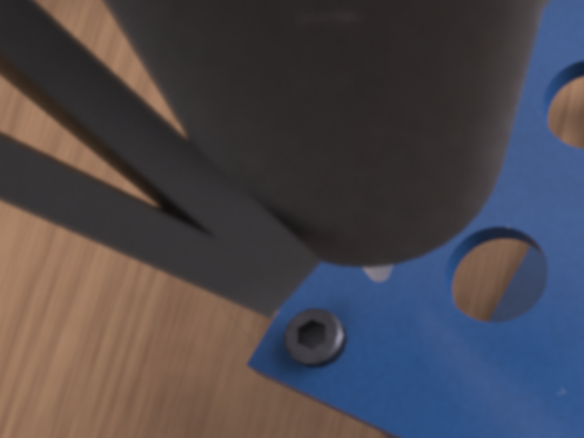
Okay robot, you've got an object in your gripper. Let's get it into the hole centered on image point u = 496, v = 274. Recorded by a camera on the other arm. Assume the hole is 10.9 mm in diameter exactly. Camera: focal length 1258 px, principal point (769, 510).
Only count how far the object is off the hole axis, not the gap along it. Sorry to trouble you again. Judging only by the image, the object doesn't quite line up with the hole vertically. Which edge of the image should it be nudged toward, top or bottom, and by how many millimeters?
Top, 2 mm
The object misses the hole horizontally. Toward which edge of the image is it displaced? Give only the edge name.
left
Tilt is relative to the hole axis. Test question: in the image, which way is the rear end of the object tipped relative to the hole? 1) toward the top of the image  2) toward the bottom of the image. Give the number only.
2
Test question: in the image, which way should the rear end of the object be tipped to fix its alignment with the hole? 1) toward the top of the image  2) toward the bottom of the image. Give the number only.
1
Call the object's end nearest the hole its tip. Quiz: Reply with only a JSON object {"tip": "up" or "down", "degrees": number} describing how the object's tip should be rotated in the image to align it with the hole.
{"tip": "down", "degrees": 13}
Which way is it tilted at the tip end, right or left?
left
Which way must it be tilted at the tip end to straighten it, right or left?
right
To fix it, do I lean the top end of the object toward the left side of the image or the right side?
Left side
